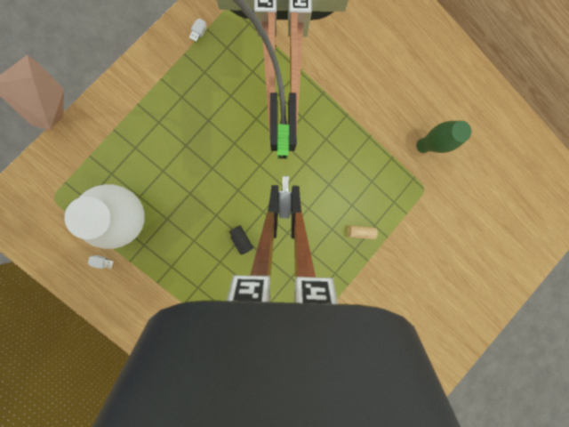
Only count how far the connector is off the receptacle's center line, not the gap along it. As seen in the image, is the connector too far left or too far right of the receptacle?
Too far right
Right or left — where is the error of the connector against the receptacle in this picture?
Right
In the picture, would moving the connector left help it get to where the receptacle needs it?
Yes
